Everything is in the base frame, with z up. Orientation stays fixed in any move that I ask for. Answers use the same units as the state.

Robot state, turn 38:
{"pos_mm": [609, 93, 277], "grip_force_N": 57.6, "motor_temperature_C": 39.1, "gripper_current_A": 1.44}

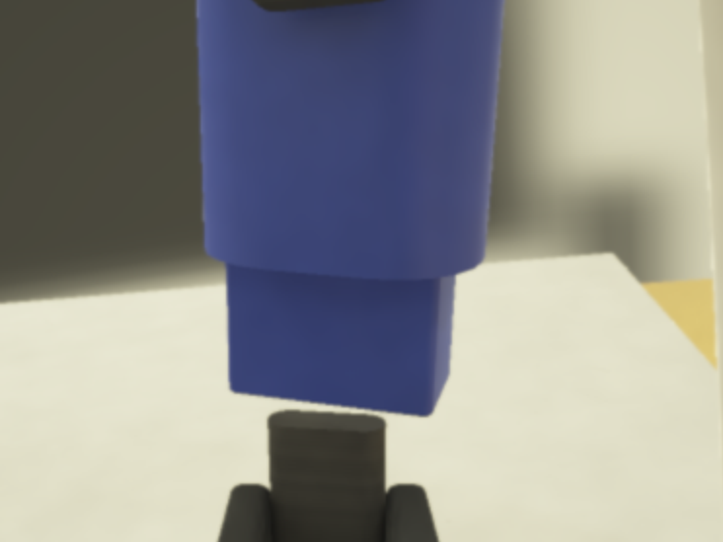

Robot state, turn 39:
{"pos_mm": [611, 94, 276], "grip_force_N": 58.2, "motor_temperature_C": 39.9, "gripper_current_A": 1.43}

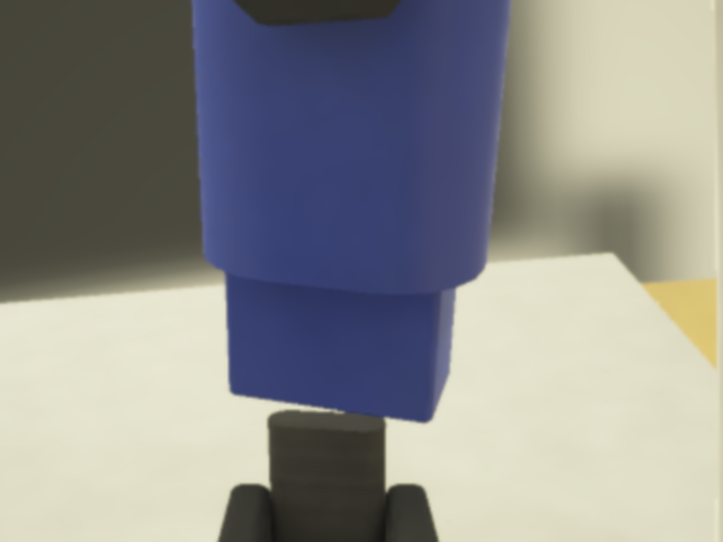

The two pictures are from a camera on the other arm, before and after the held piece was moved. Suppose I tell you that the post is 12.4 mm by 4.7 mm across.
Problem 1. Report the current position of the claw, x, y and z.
[611, 94, 276]
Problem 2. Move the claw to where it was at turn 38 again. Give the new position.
[609, 93, 277]
